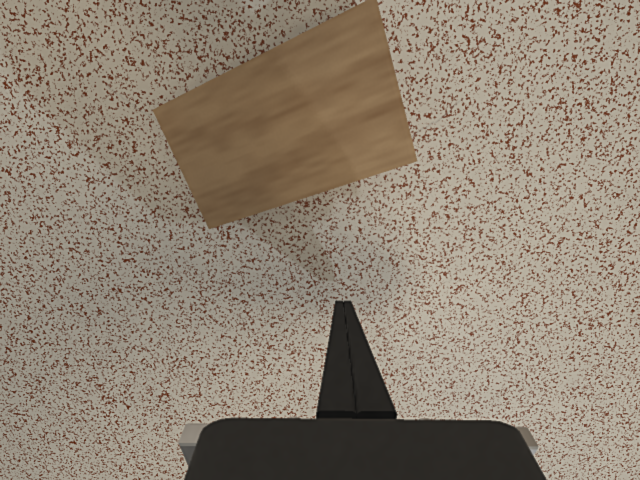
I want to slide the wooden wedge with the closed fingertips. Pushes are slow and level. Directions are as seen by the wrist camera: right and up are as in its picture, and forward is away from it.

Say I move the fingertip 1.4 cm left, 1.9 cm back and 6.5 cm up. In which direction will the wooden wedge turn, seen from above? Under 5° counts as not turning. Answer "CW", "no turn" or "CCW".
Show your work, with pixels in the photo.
The push goes from (342, 305) to (311, 157).
In the photo, it goes mostly up.
The center of mass is at (306, 124).
The push's line passes through the center of mass.
Pushing up, through the center of mass, slides it with almost no turn.
Answer: no turn
